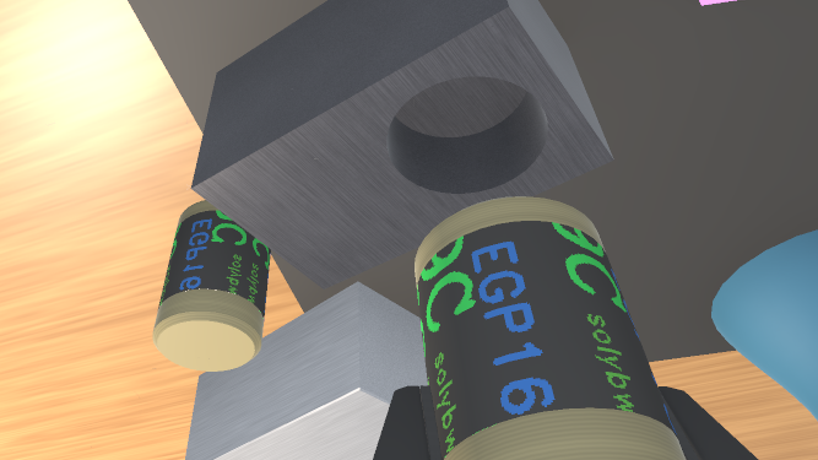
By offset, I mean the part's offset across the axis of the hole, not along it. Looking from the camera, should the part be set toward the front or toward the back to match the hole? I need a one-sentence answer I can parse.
It should be set toward the back.

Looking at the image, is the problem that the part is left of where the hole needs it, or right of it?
It's right of it.

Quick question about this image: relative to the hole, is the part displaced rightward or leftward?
It's displaced rightward.
